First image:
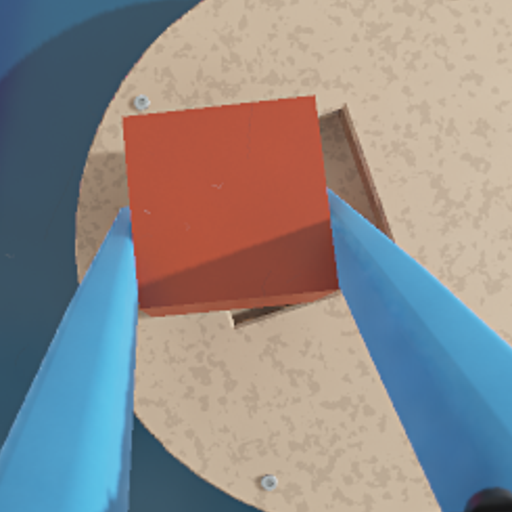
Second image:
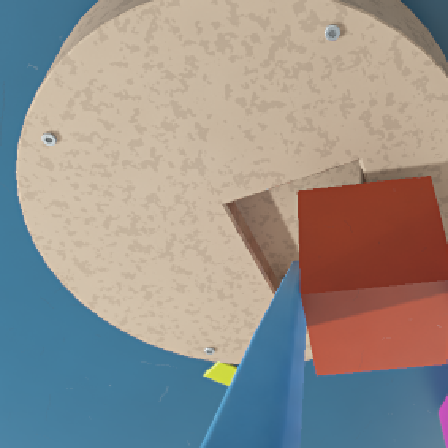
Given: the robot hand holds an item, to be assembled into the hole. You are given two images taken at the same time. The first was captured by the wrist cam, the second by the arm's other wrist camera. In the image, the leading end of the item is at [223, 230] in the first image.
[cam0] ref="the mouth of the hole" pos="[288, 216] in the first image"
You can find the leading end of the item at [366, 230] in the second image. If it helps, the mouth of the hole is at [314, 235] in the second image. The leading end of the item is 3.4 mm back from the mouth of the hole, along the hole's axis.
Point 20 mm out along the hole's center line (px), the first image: [296, 210]
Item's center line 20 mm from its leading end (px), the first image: [225, 218]
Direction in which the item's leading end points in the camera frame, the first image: [0.08, 0.13, 0.99]
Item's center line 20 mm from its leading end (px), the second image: [372, 275]
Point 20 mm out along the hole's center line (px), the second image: [317, 275]
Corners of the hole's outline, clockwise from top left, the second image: [225, 205], [359, 161], [394, 261], [277, 295]
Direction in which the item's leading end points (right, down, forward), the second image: [-0.03, -0.77, 0.64]
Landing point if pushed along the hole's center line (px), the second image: [365, 223]
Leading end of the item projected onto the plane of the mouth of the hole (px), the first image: [222, 231]

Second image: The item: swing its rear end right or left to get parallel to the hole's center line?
Right

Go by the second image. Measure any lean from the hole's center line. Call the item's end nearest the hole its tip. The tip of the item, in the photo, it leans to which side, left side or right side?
right

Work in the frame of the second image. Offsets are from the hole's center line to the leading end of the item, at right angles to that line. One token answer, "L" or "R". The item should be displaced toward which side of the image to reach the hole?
L

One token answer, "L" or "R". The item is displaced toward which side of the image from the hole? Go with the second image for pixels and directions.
R

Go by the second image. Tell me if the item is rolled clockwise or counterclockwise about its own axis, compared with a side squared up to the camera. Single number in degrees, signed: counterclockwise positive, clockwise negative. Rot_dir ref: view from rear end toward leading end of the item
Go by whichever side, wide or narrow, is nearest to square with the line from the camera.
-3

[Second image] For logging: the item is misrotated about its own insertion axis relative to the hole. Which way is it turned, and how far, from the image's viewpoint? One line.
clockwise 13 degrees

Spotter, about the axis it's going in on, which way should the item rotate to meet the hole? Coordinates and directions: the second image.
Counterclockwise

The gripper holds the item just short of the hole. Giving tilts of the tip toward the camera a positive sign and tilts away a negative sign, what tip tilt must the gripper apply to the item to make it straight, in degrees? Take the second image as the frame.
-5°

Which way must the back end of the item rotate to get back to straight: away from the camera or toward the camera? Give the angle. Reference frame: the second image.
Toward the camera, 5°

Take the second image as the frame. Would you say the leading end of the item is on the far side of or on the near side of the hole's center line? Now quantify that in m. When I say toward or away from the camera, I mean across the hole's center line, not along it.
0.0018 m to the near side

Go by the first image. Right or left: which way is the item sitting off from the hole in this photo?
left

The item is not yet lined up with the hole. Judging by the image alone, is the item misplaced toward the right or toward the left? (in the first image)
Toward the left
